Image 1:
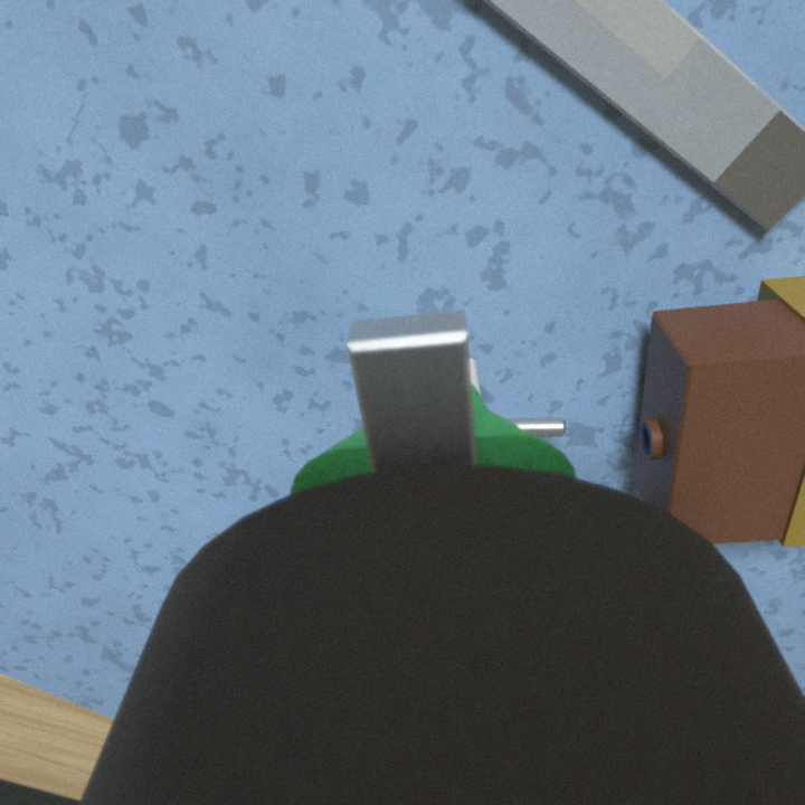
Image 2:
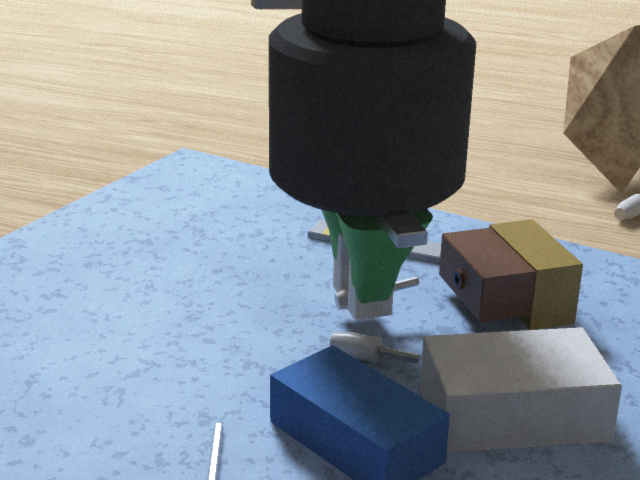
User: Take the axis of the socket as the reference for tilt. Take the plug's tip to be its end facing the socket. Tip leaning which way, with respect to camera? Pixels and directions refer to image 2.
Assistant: Toward the camera.
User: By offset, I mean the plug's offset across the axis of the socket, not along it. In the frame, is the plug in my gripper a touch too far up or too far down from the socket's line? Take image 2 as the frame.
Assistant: up
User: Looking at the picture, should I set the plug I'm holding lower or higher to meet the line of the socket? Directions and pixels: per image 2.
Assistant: lower
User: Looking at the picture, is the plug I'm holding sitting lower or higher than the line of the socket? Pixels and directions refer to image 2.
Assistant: higher
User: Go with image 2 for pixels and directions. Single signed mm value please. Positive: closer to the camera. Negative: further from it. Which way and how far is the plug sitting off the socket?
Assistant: -4.2
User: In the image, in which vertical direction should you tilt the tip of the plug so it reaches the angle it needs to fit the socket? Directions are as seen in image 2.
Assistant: Down
